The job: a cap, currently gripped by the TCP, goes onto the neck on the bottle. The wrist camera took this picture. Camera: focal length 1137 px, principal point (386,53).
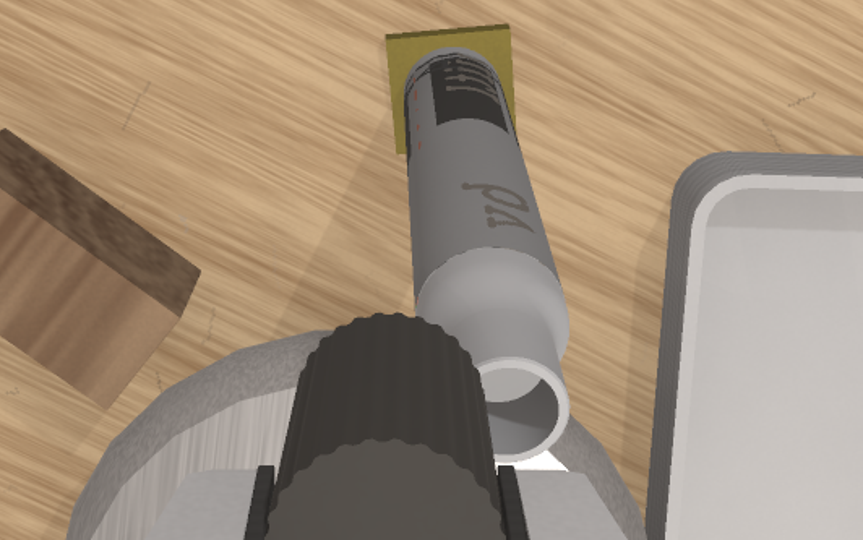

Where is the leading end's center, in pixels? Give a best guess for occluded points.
(390,402)

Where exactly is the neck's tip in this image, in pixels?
(507,412)

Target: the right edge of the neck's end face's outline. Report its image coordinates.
(570,406)

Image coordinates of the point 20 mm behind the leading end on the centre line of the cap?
(386,506)

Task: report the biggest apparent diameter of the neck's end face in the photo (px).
125 px

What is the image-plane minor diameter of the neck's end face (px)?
105 px

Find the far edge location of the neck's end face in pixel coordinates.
(511,464)

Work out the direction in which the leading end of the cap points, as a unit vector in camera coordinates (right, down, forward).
[0.02, -0.15, 0.99]

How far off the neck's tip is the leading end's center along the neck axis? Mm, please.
1.8 mm

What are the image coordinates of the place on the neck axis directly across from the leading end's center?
(509,422)

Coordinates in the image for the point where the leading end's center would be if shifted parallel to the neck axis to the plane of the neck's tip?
(389,391)

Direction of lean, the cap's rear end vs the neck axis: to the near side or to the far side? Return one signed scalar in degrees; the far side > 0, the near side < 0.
-10

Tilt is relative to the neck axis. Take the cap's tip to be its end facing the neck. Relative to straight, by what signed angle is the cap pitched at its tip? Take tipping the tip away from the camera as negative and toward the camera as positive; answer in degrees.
-10°

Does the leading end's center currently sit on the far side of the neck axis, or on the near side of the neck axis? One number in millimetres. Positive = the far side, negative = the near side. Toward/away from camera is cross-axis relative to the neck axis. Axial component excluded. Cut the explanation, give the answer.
-3.8

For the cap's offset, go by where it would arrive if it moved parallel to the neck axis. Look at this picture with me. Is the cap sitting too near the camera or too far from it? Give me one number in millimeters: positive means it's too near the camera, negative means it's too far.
+3.8 mm

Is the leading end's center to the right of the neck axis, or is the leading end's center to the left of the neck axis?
Left

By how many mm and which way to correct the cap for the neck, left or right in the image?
12.2 mm right
